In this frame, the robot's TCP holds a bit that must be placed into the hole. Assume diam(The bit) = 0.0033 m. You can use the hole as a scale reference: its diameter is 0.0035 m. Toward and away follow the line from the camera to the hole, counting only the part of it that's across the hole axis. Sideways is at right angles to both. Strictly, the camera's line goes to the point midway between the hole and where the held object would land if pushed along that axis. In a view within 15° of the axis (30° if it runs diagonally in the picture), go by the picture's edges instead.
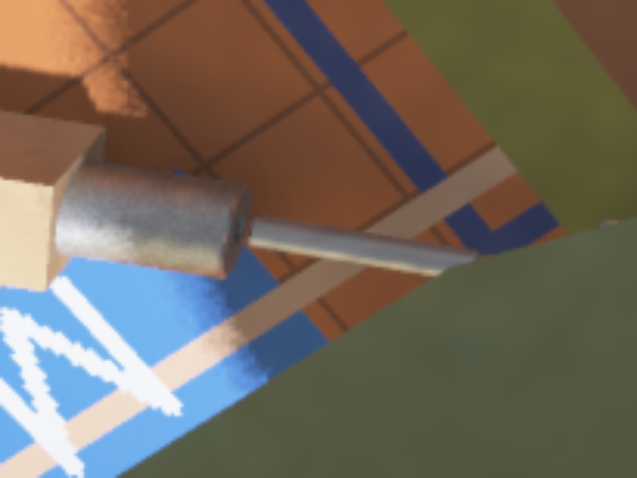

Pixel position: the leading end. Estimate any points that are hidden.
[252, 230]

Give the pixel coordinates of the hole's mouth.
[237, 231]

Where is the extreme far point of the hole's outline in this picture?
[241, 232]

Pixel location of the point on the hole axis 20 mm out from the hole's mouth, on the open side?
[420, 259]

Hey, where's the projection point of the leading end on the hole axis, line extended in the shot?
[250, 233]

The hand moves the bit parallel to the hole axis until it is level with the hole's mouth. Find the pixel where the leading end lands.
[239, 228]

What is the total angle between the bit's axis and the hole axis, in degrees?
1
